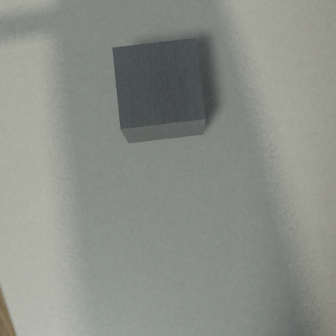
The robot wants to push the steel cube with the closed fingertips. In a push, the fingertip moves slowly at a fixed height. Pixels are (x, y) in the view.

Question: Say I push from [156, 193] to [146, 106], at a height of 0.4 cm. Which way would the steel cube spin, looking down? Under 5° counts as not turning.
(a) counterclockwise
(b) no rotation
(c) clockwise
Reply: c
